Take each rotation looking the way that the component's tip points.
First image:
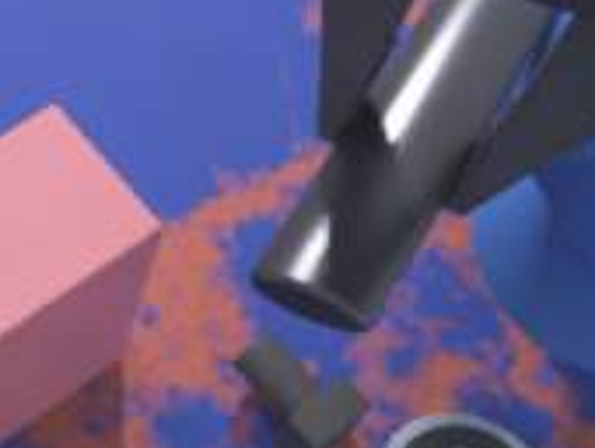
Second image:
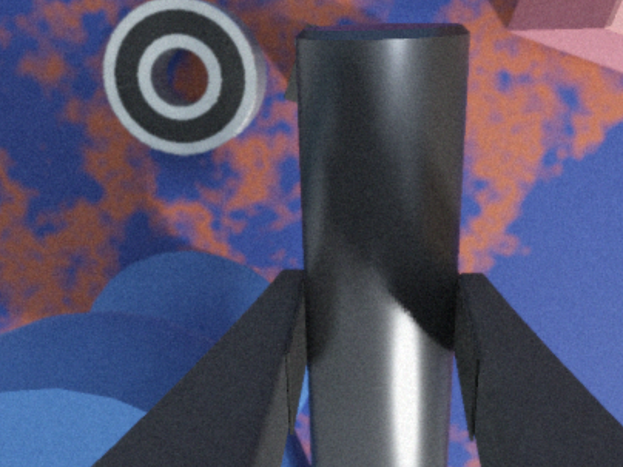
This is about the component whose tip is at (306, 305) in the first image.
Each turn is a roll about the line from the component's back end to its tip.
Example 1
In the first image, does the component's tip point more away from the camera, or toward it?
Toward
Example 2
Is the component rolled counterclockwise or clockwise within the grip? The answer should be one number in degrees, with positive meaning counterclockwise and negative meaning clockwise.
-14
